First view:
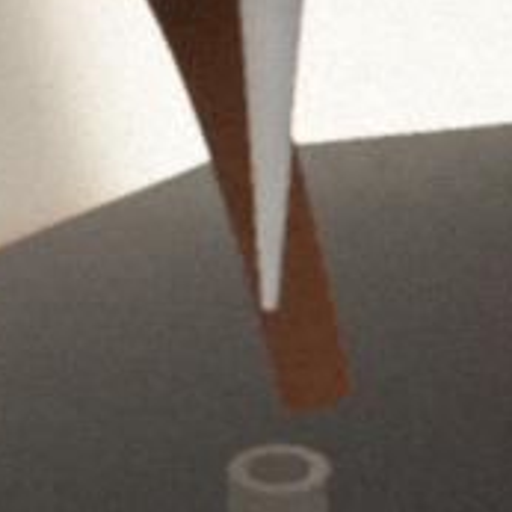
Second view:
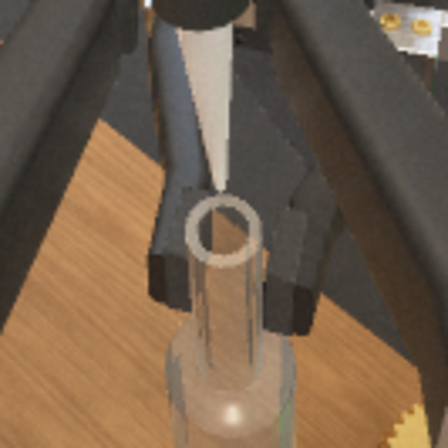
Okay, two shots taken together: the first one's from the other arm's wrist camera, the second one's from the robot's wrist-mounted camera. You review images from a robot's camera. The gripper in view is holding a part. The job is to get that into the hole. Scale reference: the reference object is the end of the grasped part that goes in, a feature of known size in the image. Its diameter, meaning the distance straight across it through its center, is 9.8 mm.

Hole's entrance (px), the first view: [278, 468]
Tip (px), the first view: [269, 306]
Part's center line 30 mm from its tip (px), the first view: [272, 67]
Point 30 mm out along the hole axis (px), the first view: [277, 265]
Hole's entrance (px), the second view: [223, 230]
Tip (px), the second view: [220, 186]
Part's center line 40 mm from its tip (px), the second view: [206, 41]
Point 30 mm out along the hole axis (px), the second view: [218, 138]
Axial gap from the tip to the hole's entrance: 22.9 mm
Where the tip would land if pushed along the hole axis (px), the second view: [224, 254]
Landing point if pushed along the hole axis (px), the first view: [271, 453]
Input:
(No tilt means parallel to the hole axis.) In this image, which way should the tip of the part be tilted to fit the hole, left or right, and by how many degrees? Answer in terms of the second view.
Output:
Left, 2 degrees
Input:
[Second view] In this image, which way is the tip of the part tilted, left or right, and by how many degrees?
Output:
Right, 2 degrees
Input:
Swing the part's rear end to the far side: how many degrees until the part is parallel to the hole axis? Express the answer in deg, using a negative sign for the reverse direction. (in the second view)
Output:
0
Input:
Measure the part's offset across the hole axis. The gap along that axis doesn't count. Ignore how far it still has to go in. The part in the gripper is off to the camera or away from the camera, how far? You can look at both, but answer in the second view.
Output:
To the camera, 4.9 mm.
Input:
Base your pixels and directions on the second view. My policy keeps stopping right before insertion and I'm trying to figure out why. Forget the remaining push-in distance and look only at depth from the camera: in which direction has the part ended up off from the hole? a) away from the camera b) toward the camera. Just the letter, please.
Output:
b
